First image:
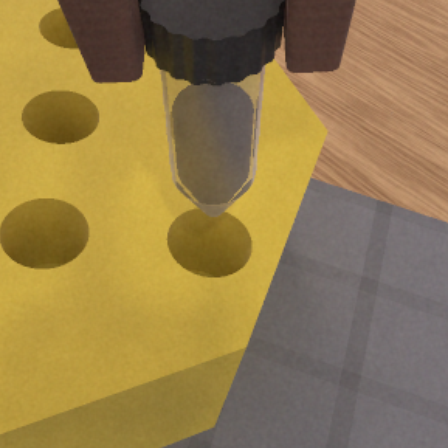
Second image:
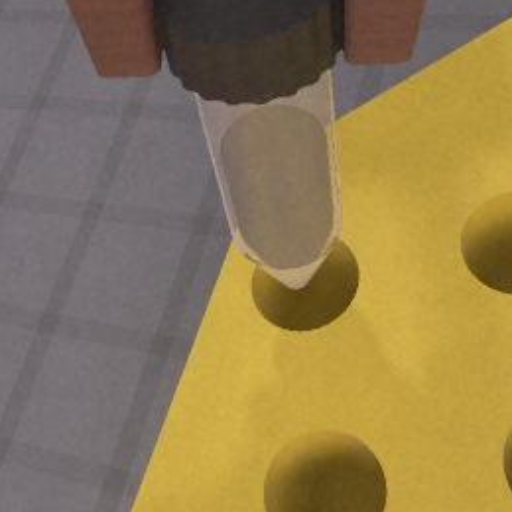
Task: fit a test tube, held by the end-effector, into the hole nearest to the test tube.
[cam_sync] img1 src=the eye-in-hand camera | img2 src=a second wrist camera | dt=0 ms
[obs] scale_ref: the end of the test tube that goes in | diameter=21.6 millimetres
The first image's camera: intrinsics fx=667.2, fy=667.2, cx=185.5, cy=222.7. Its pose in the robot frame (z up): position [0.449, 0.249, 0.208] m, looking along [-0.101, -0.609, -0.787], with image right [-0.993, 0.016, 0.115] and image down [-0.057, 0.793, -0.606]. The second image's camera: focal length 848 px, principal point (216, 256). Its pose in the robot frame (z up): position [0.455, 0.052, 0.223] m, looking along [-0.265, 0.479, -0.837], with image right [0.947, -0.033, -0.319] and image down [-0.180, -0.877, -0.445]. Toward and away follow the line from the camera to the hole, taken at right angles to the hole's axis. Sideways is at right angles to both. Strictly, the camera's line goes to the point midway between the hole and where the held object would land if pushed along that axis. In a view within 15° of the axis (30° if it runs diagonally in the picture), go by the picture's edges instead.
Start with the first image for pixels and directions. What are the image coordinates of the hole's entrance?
(209, 241)
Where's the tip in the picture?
(213, 208)
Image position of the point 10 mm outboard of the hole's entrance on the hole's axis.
(215, 219)
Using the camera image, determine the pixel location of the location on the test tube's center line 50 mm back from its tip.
(212, 85)
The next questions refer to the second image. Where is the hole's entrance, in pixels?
(304, 279)
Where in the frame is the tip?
(296, 278)
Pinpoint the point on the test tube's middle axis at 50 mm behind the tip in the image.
(267, 110)
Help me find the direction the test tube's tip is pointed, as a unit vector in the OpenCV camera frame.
[0.17, 0.57, 0.80]
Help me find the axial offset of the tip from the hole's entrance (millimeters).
9.6 mm
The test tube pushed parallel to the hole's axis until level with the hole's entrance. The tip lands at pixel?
(306, 296)
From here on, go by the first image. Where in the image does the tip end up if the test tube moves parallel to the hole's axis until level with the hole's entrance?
(208, 229)
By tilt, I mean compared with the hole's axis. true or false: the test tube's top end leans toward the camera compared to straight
true
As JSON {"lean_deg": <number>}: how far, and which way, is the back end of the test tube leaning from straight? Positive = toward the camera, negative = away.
{"lean_deg": 9}
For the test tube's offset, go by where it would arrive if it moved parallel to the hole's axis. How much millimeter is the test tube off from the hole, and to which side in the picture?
1.1 mm to the left
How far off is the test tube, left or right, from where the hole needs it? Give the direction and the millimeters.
1.1 mm left
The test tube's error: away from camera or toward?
Away from the camera.
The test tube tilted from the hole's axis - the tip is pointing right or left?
right
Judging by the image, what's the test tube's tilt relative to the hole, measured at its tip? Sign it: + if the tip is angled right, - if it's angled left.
7°
